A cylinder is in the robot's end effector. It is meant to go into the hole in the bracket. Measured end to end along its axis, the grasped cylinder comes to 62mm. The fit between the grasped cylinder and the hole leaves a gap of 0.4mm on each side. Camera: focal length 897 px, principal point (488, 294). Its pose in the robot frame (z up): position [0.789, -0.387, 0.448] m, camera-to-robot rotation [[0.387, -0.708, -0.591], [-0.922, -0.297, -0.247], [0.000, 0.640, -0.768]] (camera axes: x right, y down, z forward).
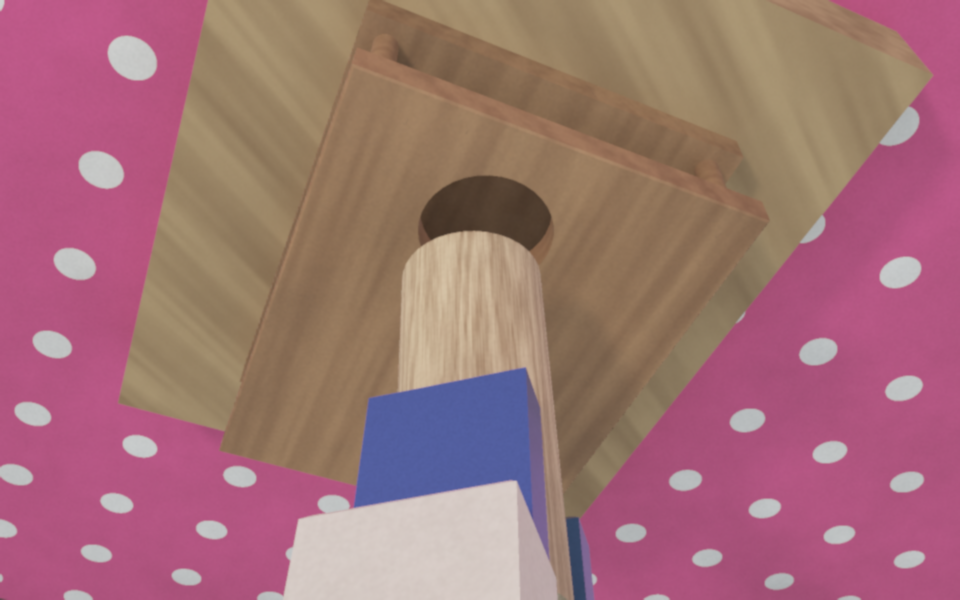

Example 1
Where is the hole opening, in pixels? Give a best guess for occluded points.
(485, 233)
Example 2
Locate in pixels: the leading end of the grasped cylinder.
(471, 281)
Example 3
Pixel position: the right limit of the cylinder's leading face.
(540, 280)
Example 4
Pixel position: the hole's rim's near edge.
(487, 175)
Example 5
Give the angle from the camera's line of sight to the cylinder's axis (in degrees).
47°
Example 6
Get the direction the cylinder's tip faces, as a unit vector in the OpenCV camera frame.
[-0.03, -0.74, 0.67]
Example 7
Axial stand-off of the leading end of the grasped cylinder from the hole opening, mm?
12.2 mm
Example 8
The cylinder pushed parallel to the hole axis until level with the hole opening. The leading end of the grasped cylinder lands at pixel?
(472, 241)
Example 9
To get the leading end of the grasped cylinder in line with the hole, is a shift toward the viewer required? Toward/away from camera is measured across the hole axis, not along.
Yes
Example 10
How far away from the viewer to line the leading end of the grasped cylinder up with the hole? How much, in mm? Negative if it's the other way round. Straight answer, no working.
-1.9
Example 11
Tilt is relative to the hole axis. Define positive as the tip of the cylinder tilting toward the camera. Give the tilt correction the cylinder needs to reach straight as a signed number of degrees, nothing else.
-8
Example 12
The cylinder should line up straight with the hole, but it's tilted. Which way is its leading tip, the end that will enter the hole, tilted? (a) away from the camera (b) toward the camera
b
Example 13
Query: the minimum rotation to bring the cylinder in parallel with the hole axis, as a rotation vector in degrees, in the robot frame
[-5, 6, 0]
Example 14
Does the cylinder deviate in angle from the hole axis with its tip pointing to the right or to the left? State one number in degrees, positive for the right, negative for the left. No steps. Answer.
-2
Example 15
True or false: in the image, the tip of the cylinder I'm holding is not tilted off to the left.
False
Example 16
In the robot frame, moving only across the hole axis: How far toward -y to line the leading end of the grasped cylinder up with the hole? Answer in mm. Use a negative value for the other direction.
1.7
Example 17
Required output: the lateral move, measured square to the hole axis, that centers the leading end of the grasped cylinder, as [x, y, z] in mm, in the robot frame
[2.7, -1.7, 0.0]
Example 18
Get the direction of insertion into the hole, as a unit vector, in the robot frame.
[0.00, 0.00, -1.00]
